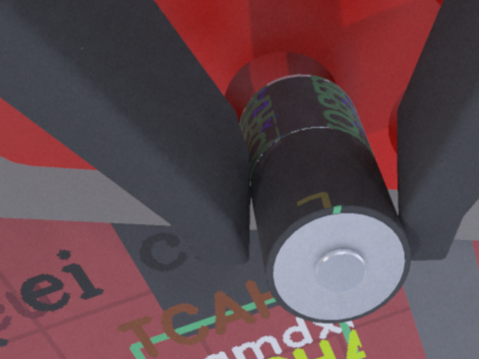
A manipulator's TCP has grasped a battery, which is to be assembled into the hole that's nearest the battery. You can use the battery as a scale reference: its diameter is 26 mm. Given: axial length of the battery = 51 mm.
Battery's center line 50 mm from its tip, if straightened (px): (340, 268)
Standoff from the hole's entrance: 11.3 mm
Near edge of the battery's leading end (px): (284, 75)

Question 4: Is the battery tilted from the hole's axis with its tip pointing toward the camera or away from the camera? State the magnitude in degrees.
0°
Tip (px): (299, 129)
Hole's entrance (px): (283, 108)
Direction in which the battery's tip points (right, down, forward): [-0.23, -0.65, 0.72]
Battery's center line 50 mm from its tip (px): (340, 269)
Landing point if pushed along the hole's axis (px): (292, 105)
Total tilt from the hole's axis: 0°
